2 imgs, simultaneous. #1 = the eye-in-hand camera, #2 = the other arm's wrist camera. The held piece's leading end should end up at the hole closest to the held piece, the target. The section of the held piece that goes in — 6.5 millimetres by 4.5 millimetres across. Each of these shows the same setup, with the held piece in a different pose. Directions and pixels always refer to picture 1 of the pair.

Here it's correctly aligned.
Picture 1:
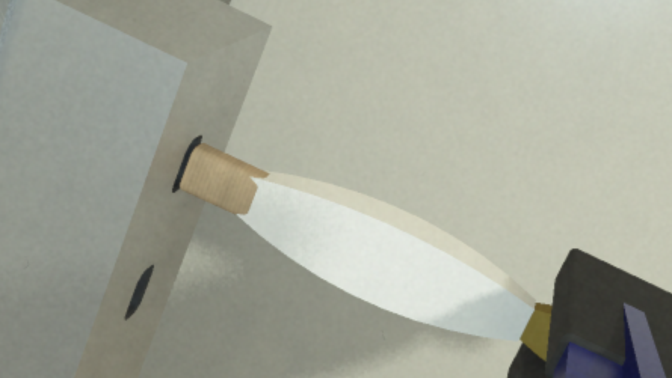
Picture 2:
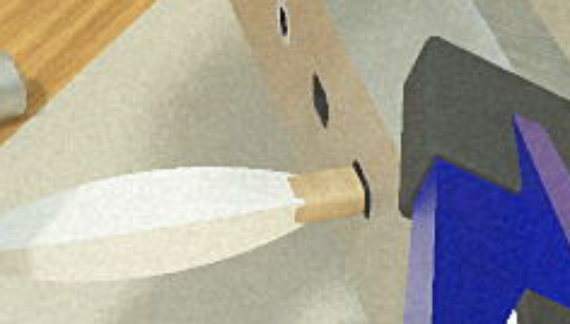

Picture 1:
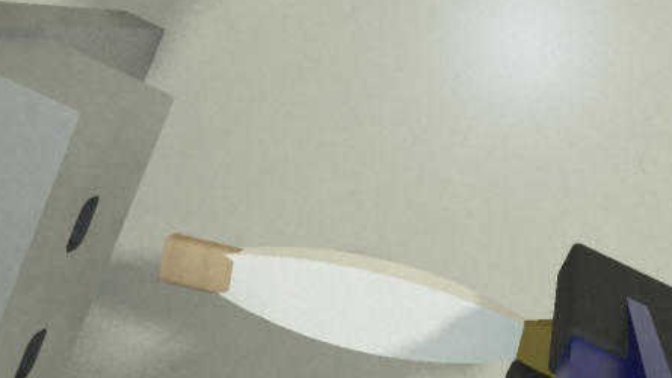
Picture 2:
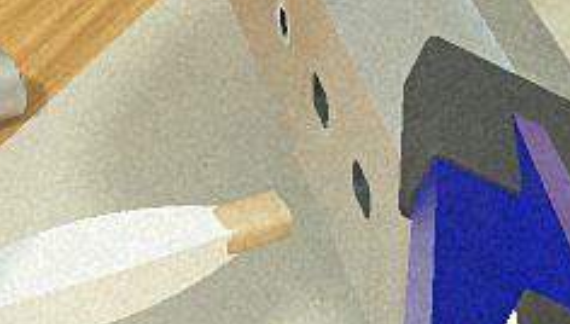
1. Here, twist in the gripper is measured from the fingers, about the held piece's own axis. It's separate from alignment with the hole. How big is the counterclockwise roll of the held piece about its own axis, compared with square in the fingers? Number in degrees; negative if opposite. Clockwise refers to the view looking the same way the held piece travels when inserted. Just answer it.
-6.2

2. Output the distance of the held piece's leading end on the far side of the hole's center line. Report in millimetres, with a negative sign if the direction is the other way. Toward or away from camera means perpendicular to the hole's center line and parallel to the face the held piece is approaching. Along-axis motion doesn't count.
2.0

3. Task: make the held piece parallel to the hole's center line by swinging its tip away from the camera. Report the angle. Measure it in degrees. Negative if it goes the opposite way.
-4.6

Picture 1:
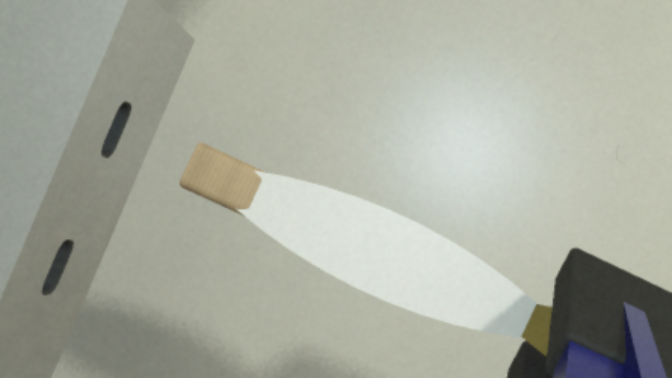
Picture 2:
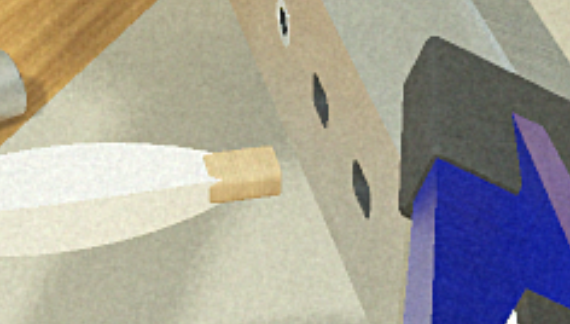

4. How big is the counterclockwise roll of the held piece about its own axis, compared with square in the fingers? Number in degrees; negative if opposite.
-20.3

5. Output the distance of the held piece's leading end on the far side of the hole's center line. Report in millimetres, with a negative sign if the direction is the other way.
-5.3

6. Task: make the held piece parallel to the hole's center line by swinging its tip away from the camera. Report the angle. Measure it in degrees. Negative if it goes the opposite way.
0.1

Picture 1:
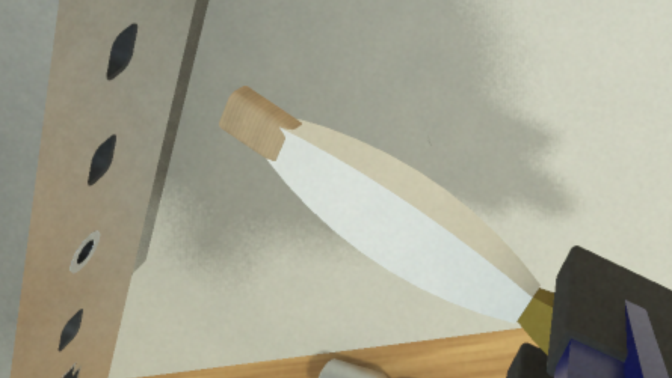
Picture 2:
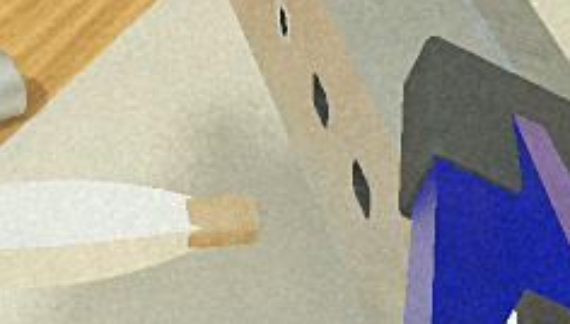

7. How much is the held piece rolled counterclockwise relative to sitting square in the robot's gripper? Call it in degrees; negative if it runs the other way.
14.8

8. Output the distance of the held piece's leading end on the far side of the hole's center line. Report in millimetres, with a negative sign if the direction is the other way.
5.5

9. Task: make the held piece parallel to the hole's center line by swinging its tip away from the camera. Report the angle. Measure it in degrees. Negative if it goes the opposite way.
-3.4

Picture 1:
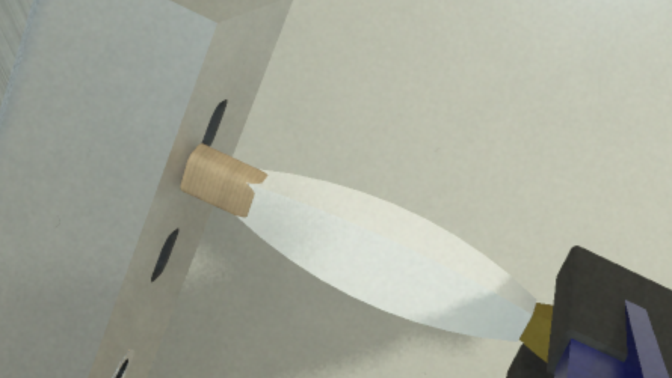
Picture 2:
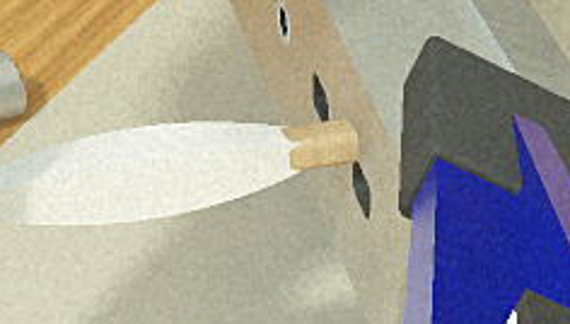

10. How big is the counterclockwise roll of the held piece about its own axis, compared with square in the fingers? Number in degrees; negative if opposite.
15.3

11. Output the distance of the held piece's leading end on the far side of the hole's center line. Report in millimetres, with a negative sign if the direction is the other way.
-3.1

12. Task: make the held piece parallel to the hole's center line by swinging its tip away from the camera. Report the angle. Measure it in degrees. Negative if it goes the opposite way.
0.2
